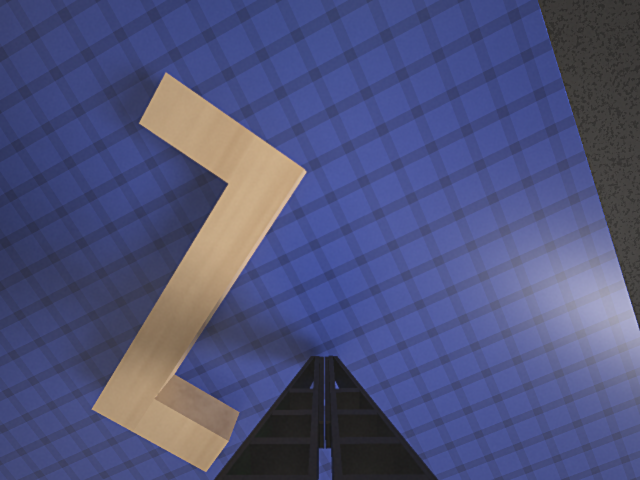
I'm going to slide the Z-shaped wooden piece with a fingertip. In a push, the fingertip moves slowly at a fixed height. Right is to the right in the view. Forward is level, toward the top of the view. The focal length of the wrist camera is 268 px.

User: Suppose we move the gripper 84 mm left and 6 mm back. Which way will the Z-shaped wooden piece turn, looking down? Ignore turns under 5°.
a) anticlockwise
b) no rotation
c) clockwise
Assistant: c
